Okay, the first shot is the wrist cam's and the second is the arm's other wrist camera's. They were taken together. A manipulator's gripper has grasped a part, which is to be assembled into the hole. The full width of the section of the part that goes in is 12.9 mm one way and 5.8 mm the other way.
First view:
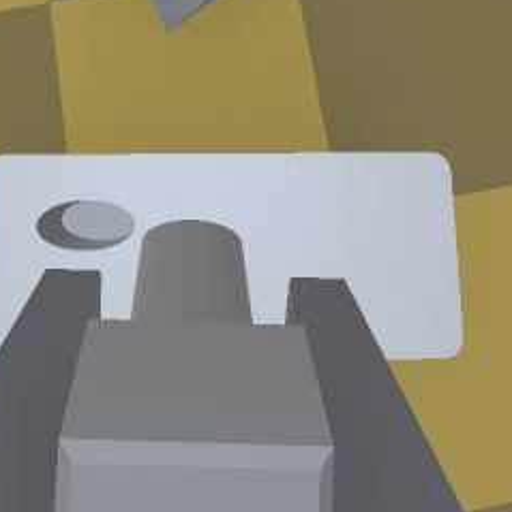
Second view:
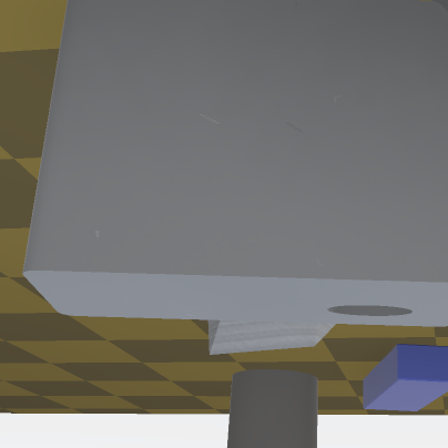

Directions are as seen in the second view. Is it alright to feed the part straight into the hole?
No. Tilt the part's back end 13.6 degrees farther from the camera, pivoting on its tip. Turn it 2.4 degrees counterclockwise, as seen from its back end. Shift the part 14.4 mm right and 2.3 mm farther from the camera. Then push it straight in.
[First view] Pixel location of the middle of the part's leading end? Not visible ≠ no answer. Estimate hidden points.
[192, 243]
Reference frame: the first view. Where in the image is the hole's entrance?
[85, 225]
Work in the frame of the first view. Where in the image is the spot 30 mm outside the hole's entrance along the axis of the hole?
[65, 233]
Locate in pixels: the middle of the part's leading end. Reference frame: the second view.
[275, 377]
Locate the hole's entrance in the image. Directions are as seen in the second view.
[369, 310]
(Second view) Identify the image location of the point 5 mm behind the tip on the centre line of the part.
[273, 409]
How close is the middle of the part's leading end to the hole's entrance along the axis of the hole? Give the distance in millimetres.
11.2 mm
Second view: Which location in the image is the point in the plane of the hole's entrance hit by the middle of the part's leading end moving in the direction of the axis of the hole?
[277, 304]
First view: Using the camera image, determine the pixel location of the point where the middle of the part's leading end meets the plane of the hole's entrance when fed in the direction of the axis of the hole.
[191, 239]
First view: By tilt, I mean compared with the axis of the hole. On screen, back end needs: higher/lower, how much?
Higher, 13.6°
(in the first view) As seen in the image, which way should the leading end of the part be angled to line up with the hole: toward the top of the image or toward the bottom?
bottom
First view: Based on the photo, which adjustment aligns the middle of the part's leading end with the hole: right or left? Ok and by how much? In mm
left, 14.5 mm
